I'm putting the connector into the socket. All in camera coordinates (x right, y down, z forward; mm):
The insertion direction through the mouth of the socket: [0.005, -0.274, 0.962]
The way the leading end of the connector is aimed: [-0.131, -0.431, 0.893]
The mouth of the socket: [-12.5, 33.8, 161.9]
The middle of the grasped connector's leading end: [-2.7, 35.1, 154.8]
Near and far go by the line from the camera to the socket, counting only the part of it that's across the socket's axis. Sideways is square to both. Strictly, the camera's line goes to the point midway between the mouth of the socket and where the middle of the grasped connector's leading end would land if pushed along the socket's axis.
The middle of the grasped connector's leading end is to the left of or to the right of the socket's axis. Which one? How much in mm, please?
Right, 9.7 mm

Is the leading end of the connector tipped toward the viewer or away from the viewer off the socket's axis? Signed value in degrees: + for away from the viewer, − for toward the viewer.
-9

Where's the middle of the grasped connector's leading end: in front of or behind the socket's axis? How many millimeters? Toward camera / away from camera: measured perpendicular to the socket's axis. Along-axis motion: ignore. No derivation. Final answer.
In front, 1.8 mm

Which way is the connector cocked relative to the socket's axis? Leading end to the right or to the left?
Left
